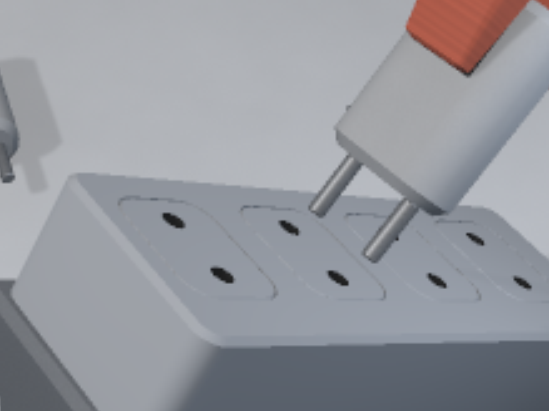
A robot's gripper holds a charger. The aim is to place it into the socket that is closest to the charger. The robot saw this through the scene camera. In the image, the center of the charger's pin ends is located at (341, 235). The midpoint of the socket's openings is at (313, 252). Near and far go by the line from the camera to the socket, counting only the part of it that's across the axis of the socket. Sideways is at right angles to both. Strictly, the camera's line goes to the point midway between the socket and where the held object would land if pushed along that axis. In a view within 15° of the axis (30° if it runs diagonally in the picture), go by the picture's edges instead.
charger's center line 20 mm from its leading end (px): (396, 163)
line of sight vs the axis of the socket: 68 degrees
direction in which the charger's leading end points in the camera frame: [-0.57, 0.77, 0.27]
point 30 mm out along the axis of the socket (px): (381, 144)
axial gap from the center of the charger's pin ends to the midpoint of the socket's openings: 8.0 mm
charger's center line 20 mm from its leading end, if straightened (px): (387, 163)
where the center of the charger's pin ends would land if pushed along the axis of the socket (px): (323, 263)
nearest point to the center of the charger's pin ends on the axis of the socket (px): (330, 224)
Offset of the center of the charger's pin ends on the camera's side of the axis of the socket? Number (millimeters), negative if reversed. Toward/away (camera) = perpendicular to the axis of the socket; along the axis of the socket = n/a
2.6
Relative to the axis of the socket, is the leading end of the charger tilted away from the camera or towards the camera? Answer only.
towards
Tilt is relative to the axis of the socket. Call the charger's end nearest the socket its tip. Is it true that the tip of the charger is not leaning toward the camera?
No
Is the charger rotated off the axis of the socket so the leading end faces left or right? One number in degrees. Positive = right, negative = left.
-5
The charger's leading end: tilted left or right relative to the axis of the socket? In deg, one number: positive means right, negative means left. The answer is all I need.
-5
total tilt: 16 degrees
